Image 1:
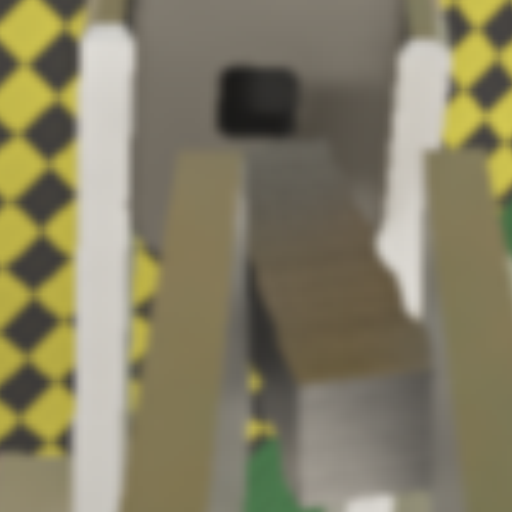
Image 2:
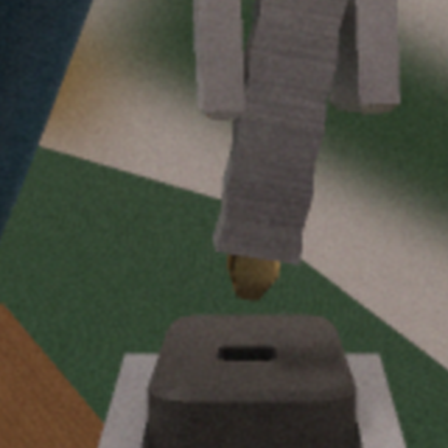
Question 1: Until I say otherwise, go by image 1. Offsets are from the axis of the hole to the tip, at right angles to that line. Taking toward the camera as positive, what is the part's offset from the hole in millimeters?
-3 mm
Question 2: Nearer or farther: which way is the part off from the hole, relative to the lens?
Farther
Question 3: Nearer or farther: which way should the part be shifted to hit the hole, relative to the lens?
Nearer
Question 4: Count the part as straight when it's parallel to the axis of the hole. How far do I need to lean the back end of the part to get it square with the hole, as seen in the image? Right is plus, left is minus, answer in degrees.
-10°
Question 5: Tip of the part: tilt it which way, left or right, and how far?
10° to the right
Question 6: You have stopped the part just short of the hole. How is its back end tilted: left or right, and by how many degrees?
Right, 10°
